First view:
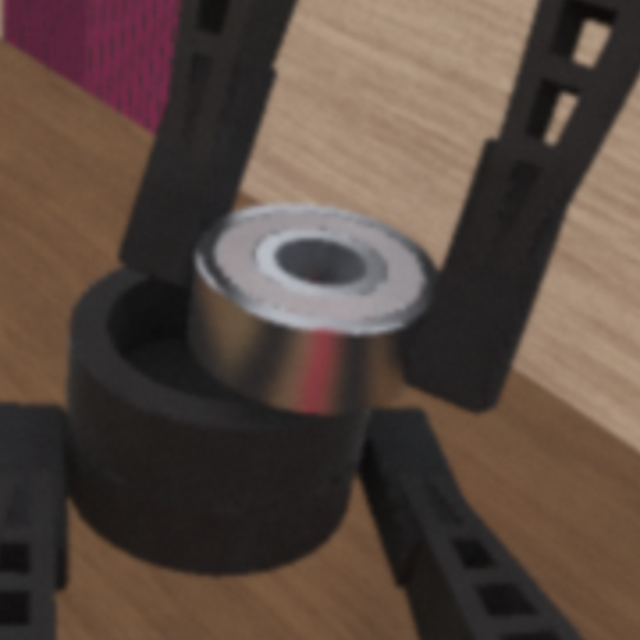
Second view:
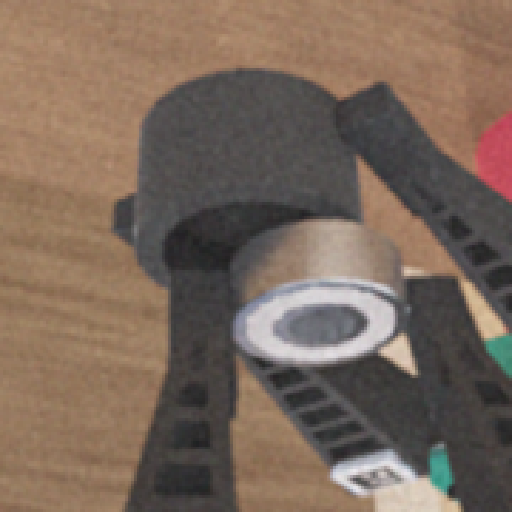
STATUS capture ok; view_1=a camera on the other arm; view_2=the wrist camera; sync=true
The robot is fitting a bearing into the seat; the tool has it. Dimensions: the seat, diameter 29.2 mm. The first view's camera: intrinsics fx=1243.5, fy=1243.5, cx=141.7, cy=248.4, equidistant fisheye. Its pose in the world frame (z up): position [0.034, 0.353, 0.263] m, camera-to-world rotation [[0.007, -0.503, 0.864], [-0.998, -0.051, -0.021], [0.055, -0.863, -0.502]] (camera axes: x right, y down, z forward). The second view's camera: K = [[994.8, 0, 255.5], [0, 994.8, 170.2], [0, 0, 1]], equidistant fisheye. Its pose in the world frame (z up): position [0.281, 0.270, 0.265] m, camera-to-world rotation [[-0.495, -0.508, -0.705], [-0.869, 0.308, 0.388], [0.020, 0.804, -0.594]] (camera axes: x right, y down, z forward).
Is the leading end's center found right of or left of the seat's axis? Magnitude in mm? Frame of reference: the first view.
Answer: 10 mm right
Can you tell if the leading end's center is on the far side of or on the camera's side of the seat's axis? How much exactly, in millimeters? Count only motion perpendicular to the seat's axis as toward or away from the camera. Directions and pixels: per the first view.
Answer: 4 mm to the camera's side
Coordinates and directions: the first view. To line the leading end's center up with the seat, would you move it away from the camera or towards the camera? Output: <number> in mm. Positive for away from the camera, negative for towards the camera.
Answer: 4
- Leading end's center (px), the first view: (307, 340)
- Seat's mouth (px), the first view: (226, 329)
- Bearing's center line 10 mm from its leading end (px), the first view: (319, 267)
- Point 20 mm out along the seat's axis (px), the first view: (244, 183)
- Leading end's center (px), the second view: (316, 269)
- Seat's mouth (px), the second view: (250, 252)
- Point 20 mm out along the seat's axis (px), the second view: (254, 362)
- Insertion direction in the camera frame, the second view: [-0.03, -0.80, 0.60]
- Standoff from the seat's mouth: 3 mm
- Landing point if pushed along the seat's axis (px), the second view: (315, 253)
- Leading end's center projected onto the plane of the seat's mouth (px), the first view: (303, 361)
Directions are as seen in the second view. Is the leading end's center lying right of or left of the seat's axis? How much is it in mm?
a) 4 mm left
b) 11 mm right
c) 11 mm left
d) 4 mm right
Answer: b
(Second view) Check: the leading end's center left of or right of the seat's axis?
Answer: Right
